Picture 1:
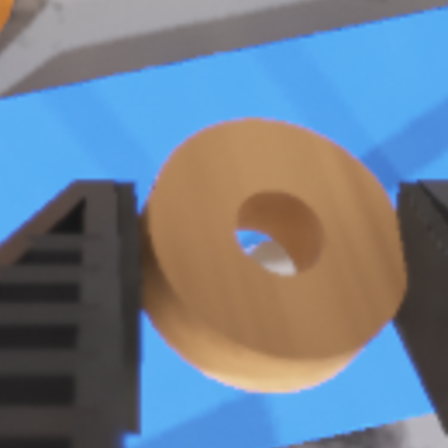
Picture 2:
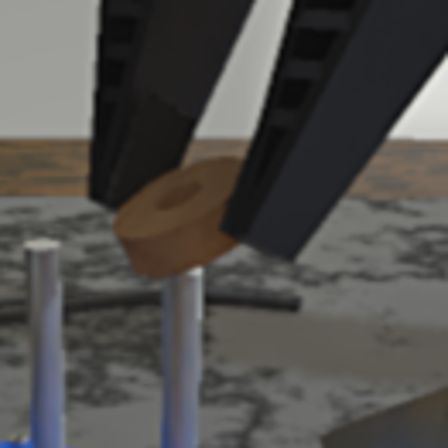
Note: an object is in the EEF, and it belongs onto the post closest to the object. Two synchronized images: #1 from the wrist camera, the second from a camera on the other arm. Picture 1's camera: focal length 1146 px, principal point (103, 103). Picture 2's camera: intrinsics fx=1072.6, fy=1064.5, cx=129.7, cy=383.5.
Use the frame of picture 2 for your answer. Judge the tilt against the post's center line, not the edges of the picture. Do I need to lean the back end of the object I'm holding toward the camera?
No.
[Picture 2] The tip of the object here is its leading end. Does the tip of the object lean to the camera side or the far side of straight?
It leans to the far side, by 11°.
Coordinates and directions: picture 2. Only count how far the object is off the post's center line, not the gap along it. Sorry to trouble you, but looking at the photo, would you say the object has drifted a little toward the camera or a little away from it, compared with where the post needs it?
toward
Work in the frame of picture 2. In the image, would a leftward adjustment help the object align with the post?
Yes
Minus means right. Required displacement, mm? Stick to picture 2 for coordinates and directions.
2.8 mm
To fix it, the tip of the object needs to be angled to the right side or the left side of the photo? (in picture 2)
It needs to be angled to the left side.
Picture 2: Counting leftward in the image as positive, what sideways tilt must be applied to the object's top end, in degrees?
-25°
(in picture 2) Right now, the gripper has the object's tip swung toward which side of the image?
Right
